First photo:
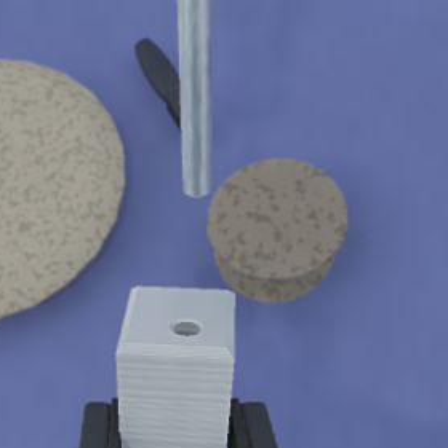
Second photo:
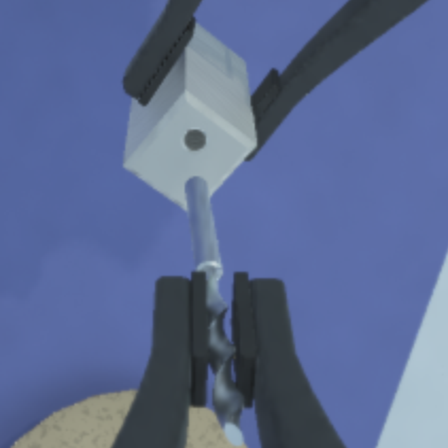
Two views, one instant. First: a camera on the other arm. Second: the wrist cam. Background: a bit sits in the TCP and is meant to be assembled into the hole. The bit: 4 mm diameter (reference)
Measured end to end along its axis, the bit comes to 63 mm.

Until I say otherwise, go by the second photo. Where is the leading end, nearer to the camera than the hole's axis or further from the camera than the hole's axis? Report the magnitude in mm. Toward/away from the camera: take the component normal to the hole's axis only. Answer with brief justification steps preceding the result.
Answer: The second photo: leading end at (195, 185), hole at (195, 141)
The first photo: leading end at (197, 192), hole at (186, 326)
Let g be the gap along the axis, d the offset away from the second photo's camera, and s the offset to the right in the second photo
s ≈ 0.1 mm
In the second photo it looks 7.6 mm out along the axis: 0.41 g + 0.91 d = 7.6
In the first photo it looks 18.0 mm out along the axis: 0.85 g + 0.42 d - 0.32 s = 18.0
Solving: g = 22.0 mm, d = -1.6 mm
Answer: nearer, 1.6 mm
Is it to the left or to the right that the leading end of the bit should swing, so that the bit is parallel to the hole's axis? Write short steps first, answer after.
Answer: Leading end at (195, 185)
50 mm back along its center line: (223, 366)
If it were straight, that would be at (198, 364)
The difference has a component of 25.4 px to the right
At about 7.86 px/mm, that's 25.4 / 7.86 = 3.2 mm
Its back end leans asin(3.2 / 50) = 4° that way, so its leading end points to the left
Answer: right
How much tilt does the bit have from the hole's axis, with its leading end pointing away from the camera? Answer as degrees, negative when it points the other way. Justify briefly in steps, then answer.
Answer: Leading end at (195, 185)
50 mm back along its center line: (223, 366)
If it were straight, that would be at (198, 364)
The difference has a component of 2.3 px further from the camera
At about 6.19 px/mm, that's 2.3 / 6.19 = 0.4 mm
Its back end leans asin(0.4 / 50) = 0° that way
Answer: 0
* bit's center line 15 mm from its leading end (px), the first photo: (195, 71)
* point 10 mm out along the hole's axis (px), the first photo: (188, 268)
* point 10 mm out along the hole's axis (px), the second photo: (195, 163)
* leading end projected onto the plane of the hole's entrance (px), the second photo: (195, 133)
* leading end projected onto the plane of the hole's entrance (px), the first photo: (192, 331)
